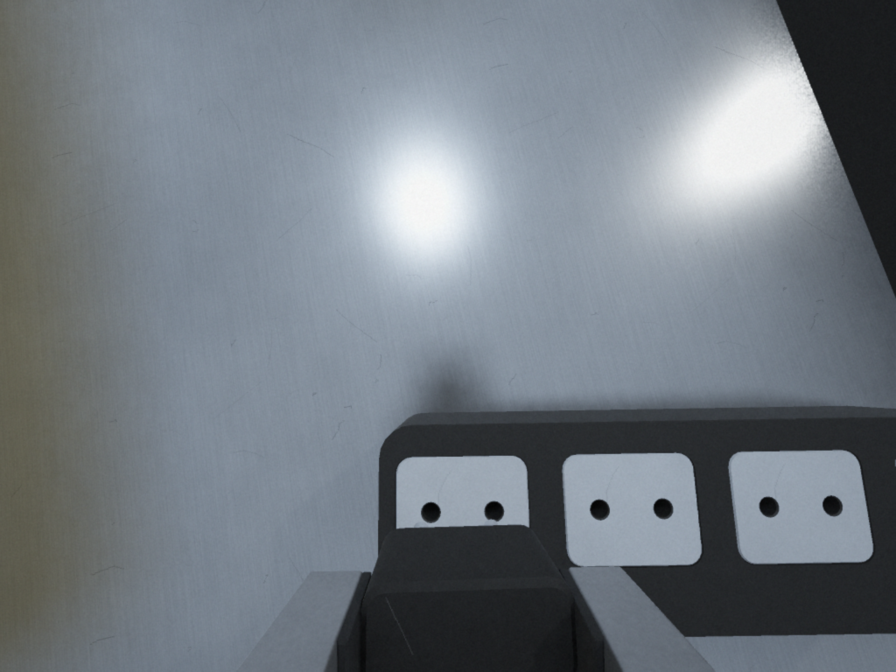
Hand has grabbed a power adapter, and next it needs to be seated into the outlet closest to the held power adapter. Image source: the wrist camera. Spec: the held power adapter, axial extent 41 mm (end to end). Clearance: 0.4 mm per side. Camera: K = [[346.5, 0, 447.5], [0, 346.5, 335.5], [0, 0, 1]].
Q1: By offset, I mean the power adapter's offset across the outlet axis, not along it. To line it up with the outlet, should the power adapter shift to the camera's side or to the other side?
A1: the camera's side

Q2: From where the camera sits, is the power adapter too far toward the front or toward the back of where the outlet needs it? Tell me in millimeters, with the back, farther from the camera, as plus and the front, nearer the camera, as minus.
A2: +0.6 mm

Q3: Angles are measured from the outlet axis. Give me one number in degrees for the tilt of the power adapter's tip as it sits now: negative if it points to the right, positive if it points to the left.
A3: +2°

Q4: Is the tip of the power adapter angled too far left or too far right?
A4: Too far left

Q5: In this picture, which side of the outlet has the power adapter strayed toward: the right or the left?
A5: It has strayed toward the left.

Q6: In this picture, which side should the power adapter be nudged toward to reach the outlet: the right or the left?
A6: It should be nudged toward the right.

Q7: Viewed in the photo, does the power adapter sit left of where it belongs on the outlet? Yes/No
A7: Yes
